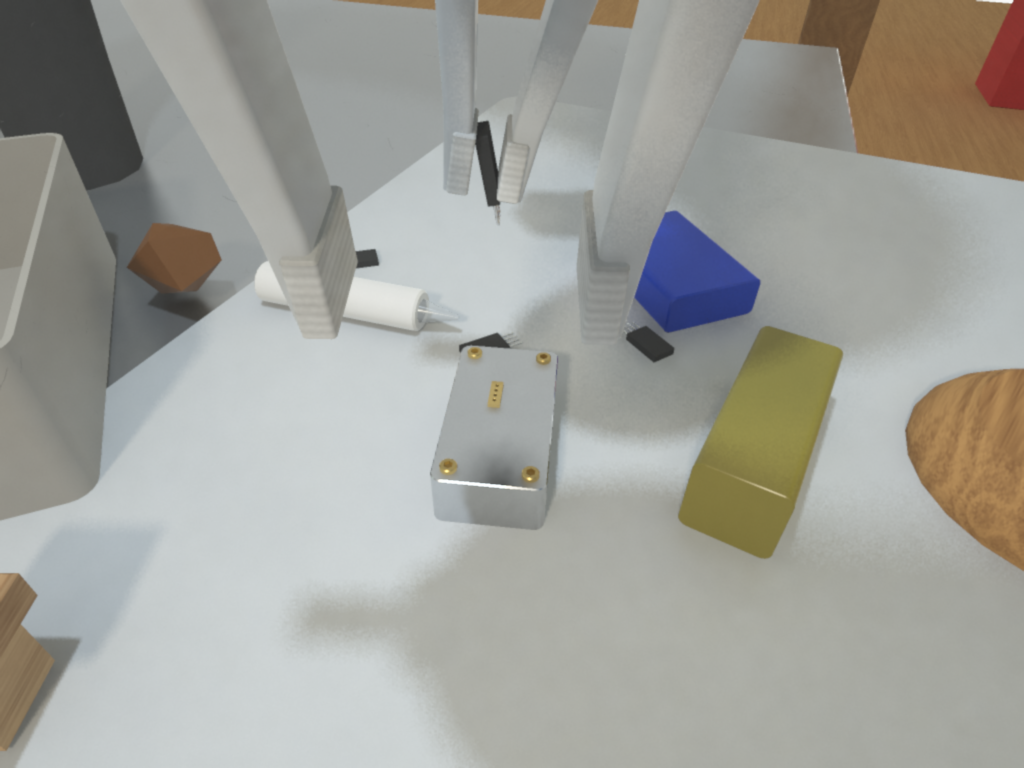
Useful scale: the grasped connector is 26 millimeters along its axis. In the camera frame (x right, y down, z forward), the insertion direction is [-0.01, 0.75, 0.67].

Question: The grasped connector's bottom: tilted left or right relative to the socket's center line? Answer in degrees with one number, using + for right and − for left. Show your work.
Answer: Bottom at [498, 218]
20 mm back along its center line: [485, 150]
If it were straight, that would be at [498, 149]
The difference has a component of 13.2 px left
At about 3.77 px/mm, that's 13.2 / 3.77 = 3.5 mm
Its top leans asin(3.5 / 20) = 10° that way, so its bottom points right
So: 10
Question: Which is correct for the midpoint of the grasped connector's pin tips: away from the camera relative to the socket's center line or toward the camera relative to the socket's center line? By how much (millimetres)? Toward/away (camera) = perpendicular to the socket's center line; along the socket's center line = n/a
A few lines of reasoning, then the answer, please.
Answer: Bottom at [498, 218], socket at [495, 392]
Gap along the axis ≈ 68.7 mm
Pushed straight in, it lands at [498, 395]
Its miss has a component of 2.6 px toward the camera
Scale that way ≈ 1.91 px/mm
Offset = 2.6 / 1.91 = 1.4 mm
So: Toward, 1.4 mm
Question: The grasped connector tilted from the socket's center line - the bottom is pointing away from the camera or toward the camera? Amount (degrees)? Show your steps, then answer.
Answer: Bottom at [498, 218]
20 mm back along its center line: [485, 150]
If it were straight, that would be at [498, 149]
The difference has a component of 0.3 px away from the camera
At about 1.53 px/mm, that's 0.3 / 1.53 = 0.2 mm
Its top leans asin(0.2 / 20) = 1° that way, so its bottom points toward the camera
So: Toward, 1°
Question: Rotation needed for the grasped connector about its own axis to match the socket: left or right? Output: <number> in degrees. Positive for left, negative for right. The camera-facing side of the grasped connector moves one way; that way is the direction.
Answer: 6
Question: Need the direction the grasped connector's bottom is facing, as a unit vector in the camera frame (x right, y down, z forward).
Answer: [0.16, 0.74, 0.65]
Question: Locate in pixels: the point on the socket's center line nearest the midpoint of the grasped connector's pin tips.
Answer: [495, 216]
